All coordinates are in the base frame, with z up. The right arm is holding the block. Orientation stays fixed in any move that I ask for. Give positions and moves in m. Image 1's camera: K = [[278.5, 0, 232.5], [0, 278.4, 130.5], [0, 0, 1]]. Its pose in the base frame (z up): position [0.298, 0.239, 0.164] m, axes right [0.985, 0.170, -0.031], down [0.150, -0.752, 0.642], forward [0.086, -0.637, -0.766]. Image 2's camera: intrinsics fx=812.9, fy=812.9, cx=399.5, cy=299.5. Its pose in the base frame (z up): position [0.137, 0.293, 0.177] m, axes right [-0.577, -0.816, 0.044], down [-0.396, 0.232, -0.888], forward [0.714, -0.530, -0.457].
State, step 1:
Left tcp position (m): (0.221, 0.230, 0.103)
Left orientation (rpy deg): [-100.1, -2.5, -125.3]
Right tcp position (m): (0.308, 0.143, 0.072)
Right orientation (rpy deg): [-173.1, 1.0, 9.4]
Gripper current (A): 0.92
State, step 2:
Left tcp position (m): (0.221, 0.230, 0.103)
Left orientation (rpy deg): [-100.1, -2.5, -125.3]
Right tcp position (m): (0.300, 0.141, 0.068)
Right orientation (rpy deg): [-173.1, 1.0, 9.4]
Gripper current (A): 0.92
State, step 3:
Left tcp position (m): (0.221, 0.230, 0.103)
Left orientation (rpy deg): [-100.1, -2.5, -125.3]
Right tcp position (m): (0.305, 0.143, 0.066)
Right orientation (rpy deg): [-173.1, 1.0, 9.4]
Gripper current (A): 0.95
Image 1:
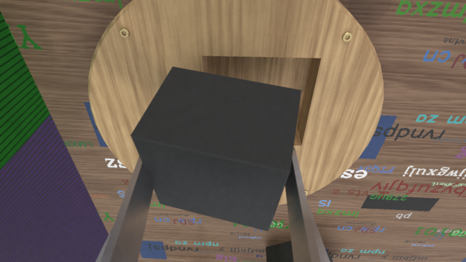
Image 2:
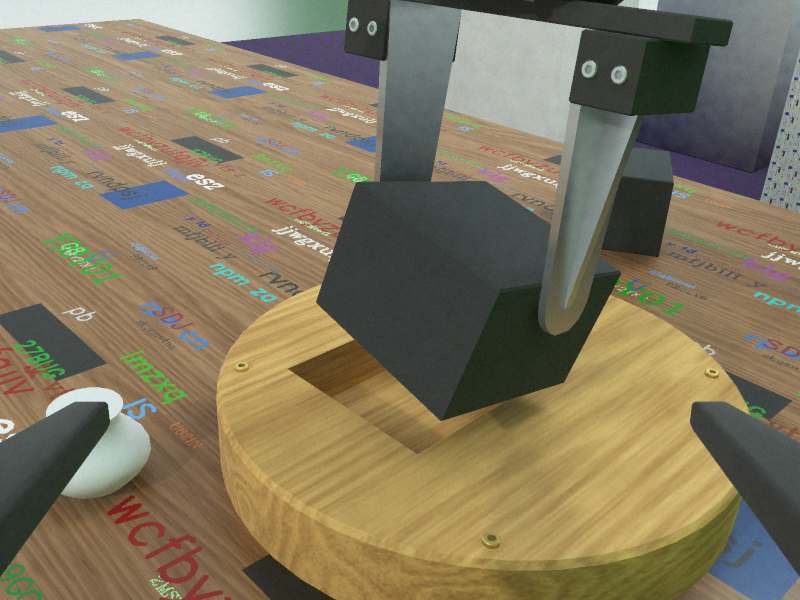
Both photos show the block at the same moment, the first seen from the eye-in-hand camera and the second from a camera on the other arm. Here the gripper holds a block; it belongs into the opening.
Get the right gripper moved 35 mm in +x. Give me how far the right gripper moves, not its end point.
(0.035, 0.000, 0.000)
